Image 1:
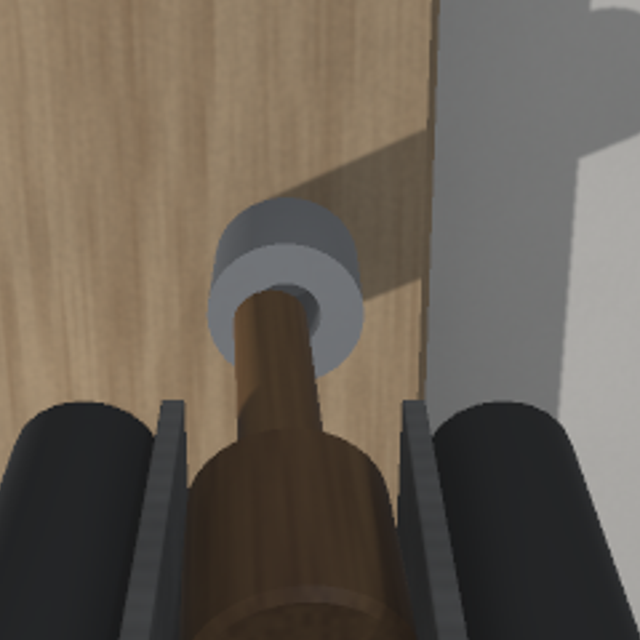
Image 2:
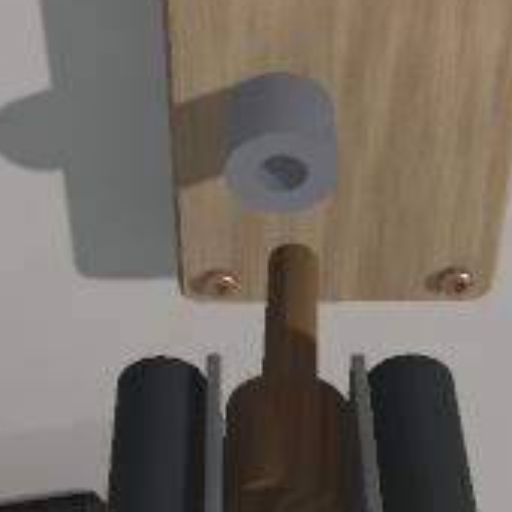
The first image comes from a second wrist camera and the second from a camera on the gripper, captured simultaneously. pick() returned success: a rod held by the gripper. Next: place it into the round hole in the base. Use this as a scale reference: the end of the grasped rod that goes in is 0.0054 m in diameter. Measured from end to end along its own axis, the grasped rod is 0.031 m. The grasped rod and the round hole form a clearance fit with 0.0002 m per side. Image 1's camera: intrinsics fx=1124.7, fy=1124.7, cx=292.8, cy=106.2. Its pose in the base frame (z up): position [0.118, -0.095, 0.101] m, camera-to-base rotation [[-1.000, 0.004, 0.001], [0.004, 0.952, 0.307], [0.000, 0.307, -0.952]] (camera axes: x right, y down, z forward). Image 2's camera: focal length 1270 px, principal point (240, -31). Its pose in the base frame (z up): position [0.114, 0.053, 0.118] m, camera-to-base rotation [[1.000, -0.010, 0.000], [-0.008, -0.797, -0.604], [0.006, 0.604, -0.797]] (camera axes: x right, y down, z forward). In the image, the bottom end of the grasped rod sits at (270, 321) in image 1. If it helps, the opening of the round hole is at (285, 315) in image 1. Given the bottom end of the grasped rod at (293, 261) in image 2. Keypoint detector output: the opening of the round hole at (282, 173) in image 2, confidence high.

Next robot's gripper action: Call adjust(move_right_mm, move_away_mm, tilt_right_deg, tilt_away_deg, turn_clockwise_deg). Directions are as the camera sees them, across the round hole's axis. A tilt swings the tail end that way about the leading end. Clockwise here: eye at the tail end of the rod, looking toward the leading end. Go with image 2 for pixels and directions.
adjust(-0.8, -4.3, 4, 5, 0)
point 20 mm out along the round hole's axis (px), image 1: (283, 464)
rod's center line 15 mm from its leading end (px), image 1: (282, 458)
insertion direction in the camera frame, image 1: [0.00, -0.31, 0.95]
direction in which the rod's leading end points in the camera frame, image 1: [-0.07, -0.38, 0.92]
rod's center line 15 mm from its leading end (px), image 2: (289, 373)
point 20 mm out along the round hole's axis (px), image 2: (288, 322)
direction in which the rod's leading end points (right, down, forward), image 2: [0.06, -0.54, 0.84]
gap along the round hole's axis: 8.8 mm
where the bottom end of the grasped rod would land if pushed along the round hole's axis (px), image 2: (290, 200)
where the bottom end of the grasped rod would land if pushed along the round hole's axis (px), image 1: (272, 268)
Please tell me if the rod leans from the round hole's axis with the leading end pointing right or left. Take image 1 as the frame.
left
